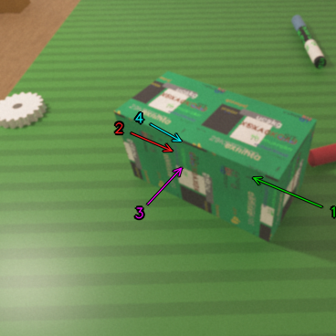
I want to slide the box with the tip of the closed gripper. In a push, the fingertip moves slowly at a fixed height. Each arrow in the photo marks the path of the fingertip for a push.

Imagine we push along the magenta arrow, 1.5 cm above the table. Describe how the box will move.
It slides, and turns clockwise by about 20° (seen from above).
